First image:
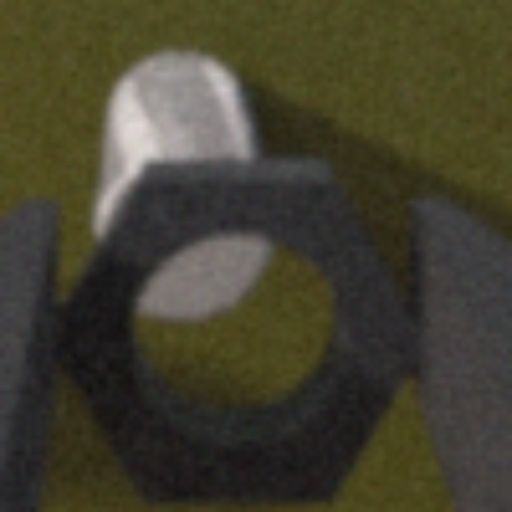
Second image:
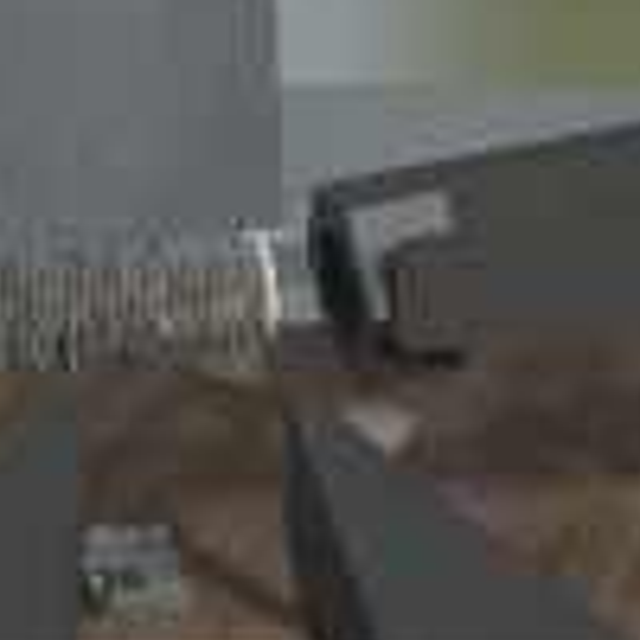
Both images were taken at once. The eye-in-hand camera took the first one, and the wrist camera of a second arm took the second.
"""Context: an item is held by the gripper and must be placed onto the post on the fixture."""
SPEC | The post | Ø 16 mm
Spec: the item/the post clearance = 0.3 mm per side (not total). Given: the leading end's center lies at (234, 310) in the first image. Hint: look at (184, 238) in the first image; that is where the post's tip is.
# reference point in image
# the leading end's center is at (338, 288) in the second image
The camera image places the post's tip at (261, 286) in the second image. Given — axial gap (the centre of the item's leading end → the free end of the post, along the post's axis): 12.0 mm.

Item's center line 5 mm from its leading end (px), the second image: (373, 280)
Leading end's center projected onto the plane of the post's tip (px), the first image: (230, 271)
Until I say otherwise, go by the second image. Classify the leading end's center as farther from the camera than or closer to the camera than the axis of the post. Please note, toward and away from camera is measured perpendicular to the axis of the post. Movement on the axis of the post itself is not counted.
Farther
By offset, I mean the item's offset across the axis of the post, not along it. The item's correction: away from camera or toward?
Toward the camera.
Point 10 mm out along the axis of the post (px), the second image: (333, 277)
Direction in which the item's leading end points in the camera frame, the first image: [0.00, -0.10, 1.00]
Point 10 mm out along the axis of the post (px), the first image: (185, 268)
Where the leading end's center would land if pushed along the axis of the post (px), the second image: (253, 299)
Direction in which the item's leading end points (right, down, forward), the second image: [-0.96, 0.22, -0.16]
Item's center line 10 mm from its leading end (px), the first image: (237, 333)
